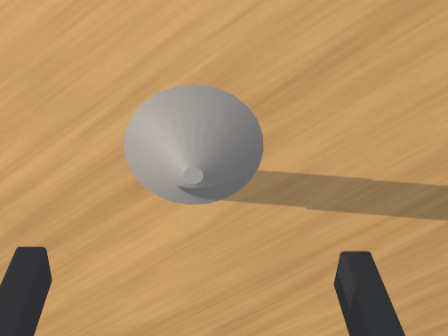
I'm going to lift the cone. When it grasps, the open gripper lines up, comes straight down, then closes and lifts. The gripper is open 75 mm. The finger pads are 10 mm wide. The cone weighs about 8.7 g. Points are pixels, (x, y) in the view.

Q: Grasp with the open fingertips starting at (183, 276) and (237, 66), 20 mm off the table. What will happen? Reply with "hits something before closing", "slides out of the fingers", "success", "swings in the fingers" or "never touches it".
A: never touches it
